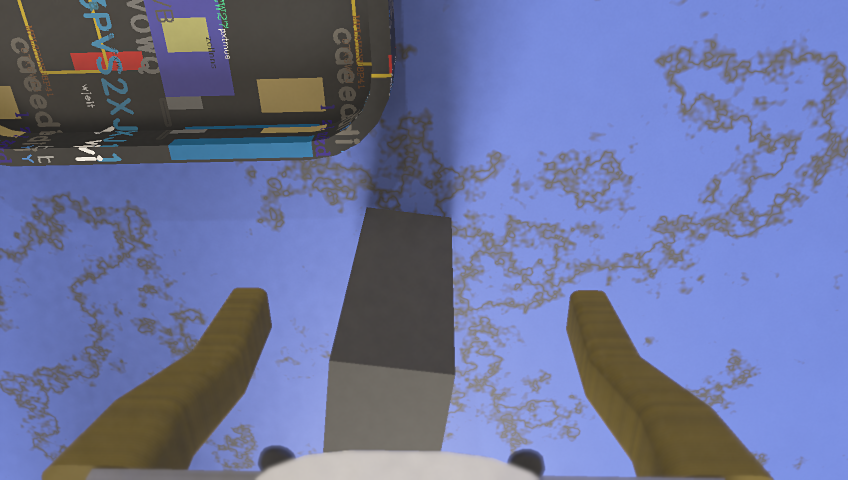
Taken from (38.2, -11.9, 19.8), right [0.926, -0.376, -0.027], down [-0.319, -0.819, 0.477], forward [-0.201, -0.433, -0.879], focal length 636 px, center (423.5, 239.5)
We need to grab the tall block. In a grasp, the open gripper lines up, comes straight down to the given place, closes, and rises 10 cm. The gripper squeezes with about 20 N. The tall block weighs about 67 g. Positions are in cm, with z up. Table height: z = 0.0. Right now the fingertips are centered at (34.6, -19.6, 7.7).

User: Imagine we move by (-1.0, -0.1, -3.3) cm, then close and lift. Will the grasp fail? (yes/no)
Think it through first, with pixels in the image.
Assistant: Open fingertips: (270, 255) and (515, 257)
Their height above the table: 4.4 cm
Way in: clear.
The fingers overlap it by 3.9 cm from their tips.
They only catch its edge, so the first finger pushes it aside.
Answer: yes

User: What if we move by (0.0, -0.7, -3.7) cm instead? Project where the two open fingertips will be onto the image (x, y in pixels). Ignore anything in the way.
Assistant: (311, 255) and (552, 256)

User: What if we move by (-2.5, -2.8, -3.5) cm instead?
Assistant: (269, 339) and (494, 341)

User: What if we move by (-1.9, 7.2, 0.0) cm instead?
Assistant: (0, 47) and (362, 46)

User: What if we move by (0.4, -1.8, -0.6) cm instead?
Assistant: (323, 345) and (598, 348)

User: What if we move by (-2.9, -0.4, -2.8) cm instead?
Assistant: (210, 295) and (453, 297)

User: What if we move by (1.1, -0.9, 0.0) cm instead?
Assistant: (326, 325) and (622, 328)

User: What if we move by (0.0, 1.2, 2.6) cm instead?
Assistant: (205, 339) and (573, 343)
